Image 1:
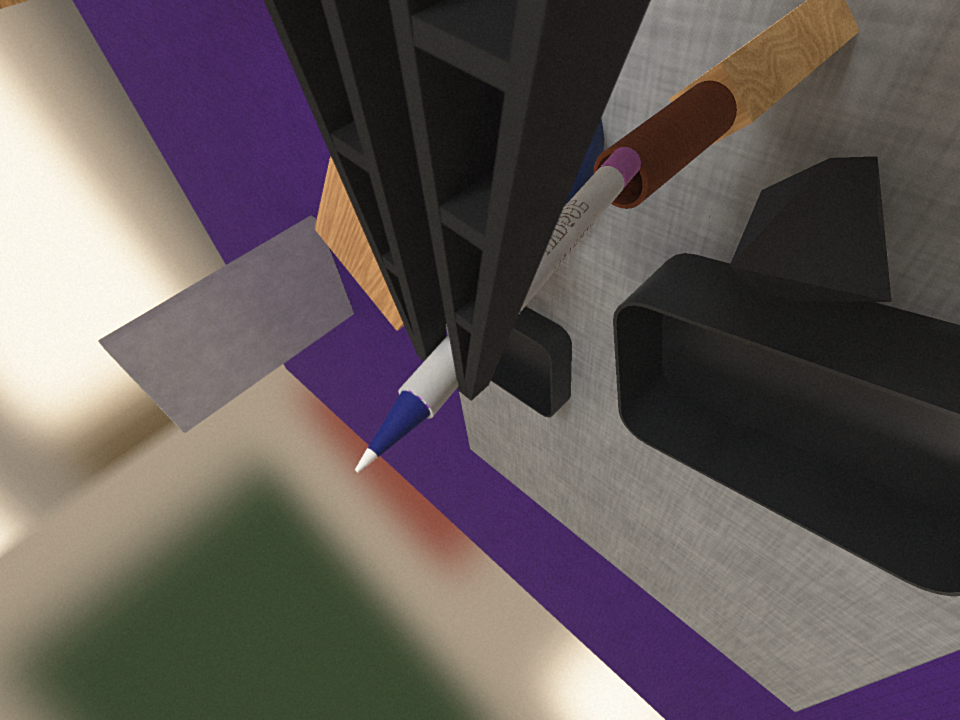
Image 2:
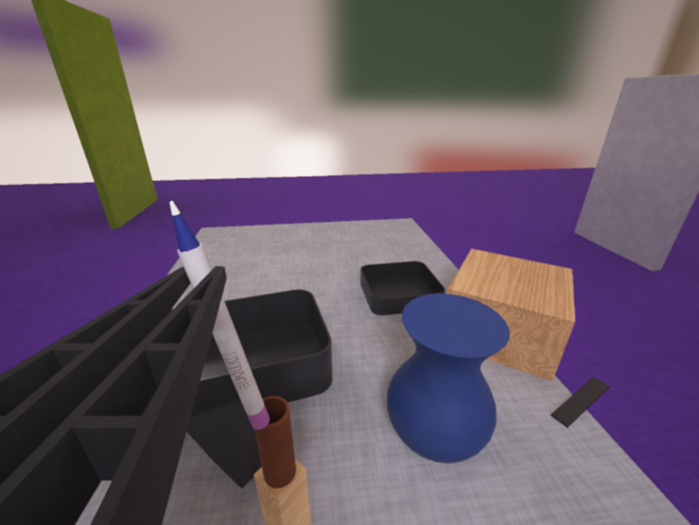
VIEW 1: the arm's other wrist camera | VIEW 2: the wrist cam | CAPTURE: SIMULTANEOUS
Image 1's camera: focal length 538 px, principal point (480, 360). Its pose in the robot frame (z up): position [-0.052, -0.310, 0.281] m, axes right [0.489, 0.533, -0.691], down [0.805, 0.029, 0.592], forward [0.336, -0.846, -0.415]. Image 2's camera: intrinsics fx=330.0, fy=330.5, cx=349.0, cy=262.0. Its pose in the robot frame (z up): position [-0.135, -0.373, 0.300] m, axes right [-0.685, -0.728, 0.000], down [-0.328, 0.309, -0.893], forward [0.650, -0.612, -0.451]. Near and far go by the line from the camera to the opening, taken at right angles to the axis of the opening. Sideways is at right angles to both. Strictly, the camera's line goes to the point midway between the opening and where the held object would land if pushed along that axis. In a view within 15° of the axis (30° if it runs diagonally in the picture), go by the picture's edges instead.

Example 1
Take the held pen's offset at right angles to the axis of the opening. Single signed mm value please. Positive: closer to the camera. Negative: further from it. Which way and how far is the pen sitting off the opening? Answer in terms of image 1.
9

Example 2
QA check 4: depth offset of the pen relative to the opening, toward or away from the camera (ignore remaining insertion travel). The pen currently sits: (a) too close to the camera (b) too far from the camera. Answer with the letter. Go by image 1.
a

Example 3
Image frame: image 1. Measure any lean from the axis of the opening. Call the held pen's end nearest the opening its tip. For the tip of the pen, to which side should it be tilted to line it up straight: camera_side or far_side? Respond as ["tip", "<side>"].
["tip", "camera_side"]

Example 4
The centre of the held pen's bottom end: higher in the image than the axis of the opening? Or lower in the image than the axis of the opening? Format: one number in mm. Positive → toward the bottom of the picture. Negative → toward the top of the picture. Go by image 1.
-3

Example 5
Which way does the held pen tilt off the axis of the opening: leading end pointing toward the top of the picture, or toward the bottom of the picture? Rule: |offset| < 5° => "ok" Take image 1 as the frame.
up
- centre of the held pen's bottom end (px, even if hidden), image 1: (627, 159)
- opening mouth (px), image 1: (619, 180)
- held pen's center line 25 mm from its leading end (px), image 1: (584, 209)
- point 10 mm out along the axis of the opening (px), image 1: (598, 196)
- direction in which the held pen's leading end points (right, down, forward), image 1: [0.57, -0.68, 0.46]
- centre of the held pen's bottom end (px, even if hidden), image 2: (261, 423)
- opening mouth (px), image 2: (270, 410)
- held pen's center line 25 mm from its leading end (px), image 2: (246, 386)
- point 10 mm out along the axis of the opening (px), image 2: (268, 396)
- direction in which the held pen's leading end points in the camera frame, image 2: [0.16, 0.89, 0.44]
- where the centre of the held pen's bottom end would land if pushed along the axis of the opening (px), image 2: (262, 426)
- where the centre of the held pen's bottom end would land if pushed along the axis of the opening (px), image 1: (632, 155)

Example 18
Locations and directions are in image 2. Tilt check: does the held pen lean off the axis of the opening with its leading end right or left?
right

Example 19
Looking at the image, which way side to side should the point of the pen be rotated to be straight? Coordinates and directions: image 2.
Left

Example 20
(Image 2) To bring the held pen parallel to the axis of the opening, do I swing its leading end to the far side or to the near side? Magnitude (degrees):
4° to the far side
